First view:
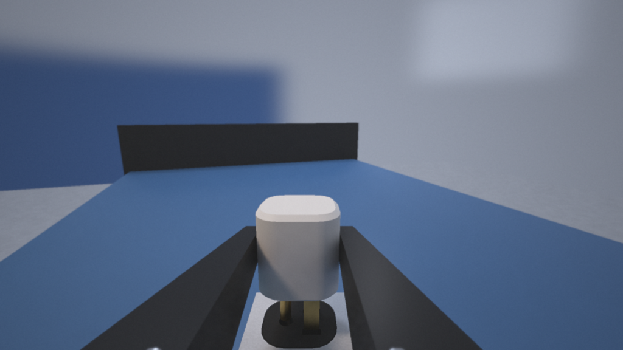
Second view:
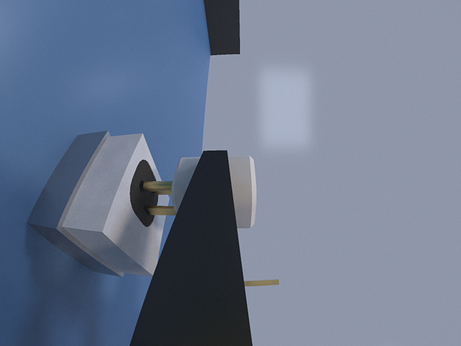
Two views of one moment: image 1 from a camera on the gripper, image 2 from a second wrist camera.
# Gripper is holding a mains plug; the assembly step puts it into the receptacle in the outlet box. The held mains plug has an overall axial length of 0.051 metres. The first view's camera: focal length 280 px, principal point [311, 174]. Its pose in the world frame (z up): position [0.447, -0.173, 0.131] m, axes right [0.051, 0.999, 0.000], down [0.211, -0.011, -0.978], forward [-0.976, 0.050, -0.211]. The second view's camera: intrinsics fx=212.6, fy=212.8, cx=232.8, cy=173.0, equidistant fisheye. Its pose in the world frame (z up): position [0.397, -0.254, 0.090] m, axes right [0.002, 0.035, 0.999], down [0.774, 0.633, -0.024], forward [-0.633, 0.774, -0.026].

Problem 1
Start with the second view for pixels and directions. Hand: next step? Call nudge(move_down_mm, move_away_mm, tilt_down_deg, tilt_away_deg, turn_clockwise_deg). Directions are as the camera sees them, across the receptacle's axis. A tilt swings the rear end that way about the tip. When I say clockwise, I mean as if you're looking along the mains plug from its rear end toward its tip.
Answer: nudge(0.0, 0.0, 0, 0, 0)
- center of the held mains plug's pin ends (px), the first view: [299, 318]
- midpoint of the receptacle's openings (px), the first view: [299, 320]
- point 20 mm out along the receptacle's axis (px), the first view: [299, 279]
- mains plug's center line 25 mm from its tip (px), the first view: [299, 265]
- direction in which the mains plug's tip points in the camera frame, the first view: [0.00, 0.98, 0.21]
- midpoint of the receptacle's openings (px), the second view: [146, 193]
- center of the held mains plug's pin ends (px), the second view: [148, 193]
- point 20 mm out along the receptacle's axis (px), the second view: [184, 193]
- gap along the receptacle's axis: 1.3 mm
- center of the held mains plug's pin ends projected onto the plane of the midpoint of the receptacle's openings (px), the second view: [146, 193]
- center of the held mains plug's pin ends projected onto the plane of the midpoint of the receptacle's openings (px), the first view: [299, 320]
